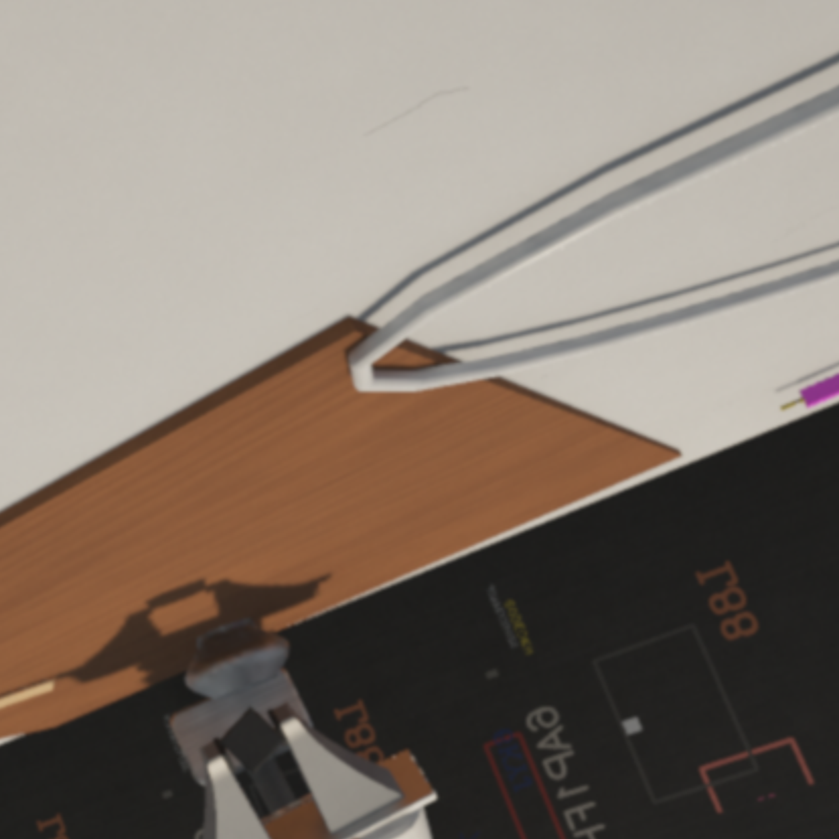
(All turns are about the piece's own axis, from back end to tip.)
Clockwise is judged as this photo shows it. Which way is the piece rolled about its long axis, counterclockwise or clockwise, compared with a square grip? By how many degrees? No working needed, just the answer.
19° counterclockwise
